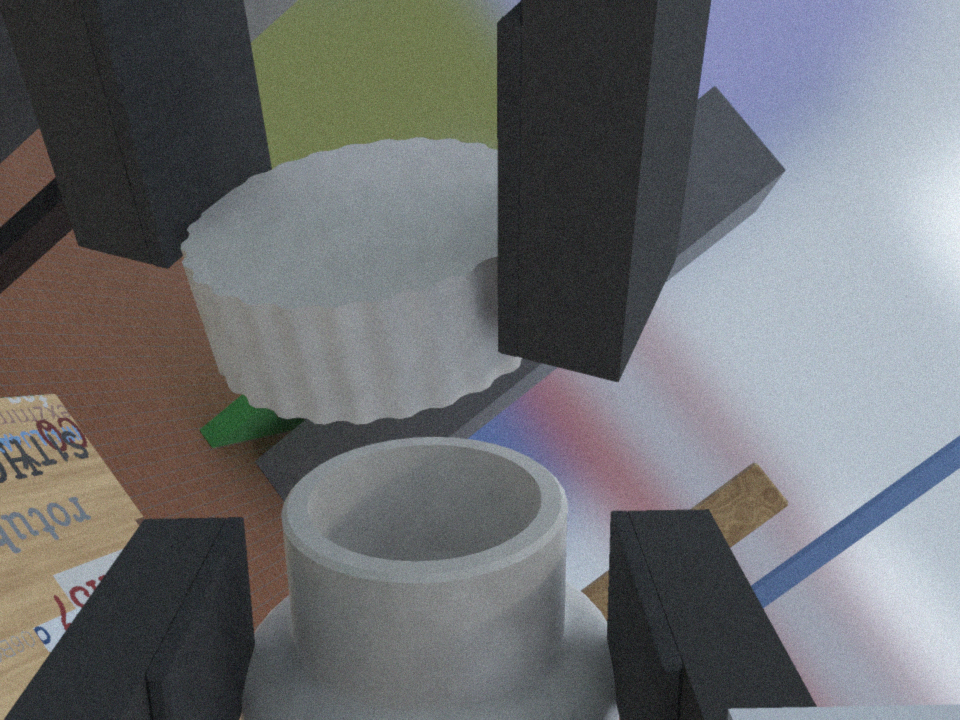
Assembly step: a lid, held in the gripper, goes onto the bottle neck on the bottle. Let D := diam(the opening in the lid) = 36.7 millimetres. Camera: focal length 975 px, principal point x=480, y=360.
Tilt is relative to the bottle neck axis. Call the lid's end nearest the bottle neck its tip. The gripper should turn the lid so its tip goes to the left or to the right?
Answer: So the tip goes to the left.
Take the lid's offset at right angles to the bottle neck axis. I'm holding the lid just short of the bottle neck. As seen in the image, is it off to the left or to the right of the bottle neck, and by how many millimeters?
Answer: To the left, 3.8 mm
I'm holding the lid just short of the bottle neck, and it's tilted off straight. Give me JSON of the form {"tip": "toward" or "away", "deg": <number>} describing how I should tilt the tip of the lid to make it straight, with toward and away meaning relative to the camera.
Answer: {"tip": "toward", "deg": 13}
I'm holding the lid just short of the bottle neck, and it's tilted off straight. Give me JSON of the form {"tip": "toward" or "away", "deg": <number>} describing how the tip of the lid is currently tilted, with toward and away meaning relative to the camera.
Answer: {"tip": "away", "deg": 13}
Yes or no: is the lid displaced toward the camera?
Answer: No
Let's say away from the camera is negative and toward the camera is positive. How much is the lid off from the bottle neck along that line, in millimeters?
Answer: -3.6 mm
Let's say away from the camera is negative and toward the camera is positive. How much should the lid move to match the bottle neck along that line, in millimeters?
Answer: +3.6 mm
